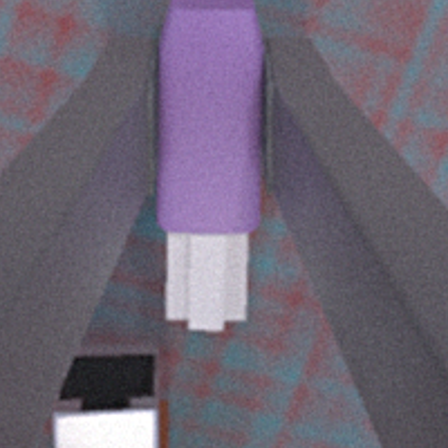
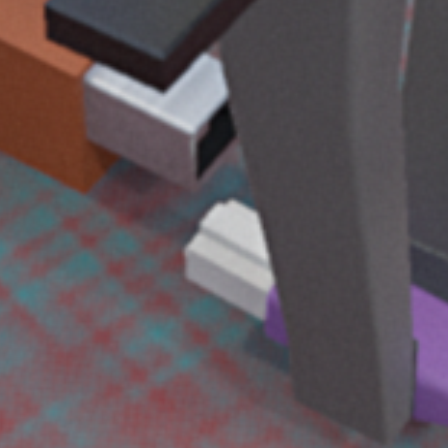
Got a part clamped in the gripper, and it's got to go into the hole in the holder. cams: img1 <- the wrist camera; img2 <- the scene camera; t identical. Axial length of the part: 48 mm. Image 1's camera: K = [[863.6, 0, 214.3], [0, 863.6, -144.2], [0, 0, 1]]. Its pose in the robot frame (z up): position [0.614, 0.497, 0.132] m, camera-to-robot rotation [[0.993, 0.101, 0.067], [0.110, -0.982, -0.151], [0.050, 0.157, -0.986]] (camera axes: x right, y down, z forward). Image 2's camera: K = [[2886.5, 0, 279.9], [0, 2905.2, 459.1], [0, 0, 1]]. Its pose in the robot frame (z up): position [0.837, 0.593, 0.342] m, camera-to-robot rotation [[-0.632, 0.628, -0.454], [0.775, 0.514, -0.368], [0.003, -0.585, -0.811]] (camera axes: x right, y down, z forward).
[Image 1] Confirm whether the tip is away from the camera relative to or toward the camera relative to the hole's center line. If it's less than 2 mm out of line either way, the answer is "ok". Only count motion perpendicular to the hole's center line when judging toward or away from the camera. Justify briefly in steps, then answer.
Image 1: tip at (206, 306), hole at (108, 376)
Image 2: tip at (207, 237), hole at (221, 134)
Let g be the gap along the axis, d the offset away from image 1's camera, and s the offset to the right in image 1
s ≈ 14.6 mm
In image 1 it looks 7.9 mm out along the axis: 0.77 g + 0.64 d - 0.04 s = 7.9
In image 2 it looks 14.5 mm across the axis (down is positive): 0.58 d + 0.81 s = 14.5
Solving: g = 7.2 mm, d = 4.6 mm
=> Away

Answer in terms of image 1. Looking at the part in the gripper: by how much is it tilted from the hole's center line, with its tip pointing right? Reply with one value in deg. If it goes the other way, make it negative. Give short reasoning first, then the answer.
Tip at (206, 306)
30 mm back along its center line: (209, 117)
If it were straight, that would be at (207, 120)
The difference has a component of 2.5 px right
At about 6.81 px/mm, that's 2.5 / 6.81 = 0.4 mm
Its rear end leans asin(0.4 / 30) = 1° that way, so its tip points left
=> -1

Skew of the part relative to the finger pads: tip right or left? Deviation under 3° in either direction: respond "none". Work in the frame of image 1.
none

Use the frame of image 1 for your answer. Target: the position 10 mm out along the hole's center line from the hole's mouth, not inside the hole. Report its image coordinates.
(107, 314)

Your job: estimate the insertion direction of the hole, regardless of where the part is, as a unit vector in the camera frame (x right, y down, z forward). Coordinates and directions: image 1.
[-0.01, 0.99, 0.16]

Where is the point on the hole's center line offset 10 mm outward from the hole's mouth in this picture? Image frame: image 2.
(276, 162)

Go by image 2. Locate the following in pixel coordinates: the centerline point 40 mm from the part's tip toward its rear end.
(435, 363)

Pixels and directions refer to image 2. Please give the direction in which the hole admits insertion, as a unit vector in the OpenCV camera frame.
[-0.84, -0.45, 0.32]

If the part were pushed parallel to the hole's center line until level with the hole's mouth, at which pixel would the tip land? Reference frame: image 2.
(167, 217)

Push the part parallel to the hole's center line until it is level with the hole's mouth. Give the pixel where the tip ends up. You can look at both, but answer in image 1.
(206, 349)

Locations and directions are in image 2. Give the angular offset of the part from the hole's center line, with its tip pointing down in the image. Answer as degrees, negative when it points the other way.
-2

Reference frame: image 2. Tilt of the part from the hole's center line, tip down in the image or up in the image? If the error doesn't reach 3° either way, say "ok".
ok
